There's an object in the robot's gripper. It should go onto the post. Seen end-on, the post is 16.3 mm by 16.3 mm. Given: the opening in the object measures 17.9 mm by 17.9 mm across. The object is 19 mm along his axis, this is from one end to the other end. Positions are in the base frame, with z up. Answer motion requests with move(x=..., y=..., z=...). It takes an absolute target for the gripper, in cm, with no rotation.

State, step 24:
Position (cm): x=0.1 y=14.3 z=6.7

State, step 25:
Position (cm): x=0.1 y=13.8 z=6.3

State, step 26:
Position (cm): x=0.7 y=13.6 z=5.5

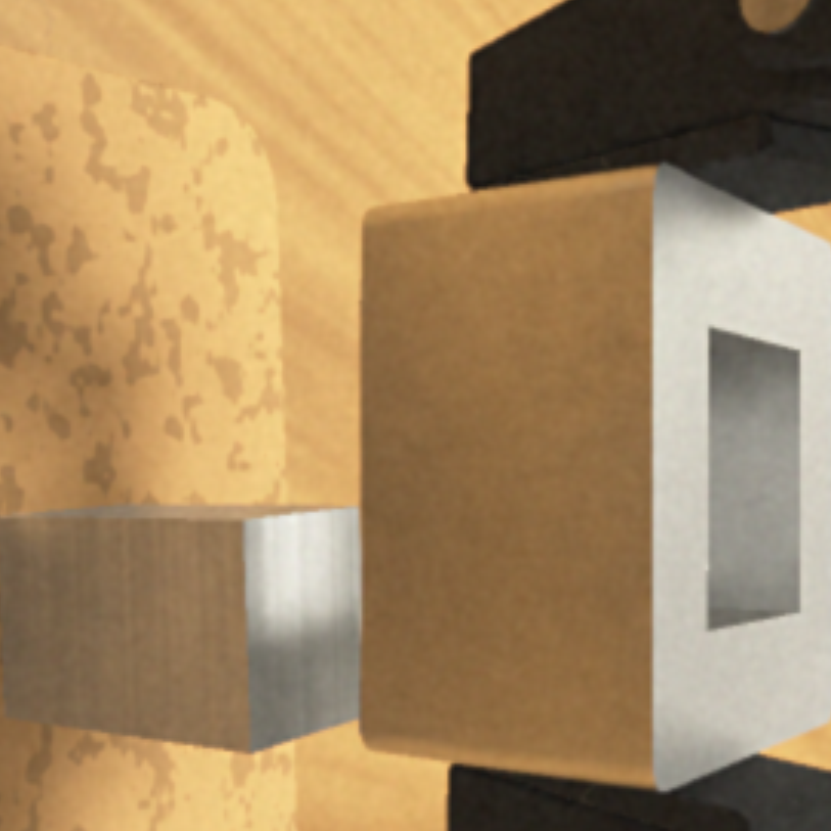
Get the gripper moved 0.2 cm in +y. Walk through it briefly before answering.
Now at x=0.7 y=13.6 z=5.5
Move by x=0.0 y=0.2 z=0.0
x: 0.7 + 0.0 = 0.7
y: 13.6 + 0.2 = 13.8
z: 5.5 + 0.0 = 5.5
Answer: move(x=0.7, y=13.8, z=5.5)
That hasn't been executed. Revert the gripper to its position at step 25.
move(x=0.1, y=13.8, z=6.3)
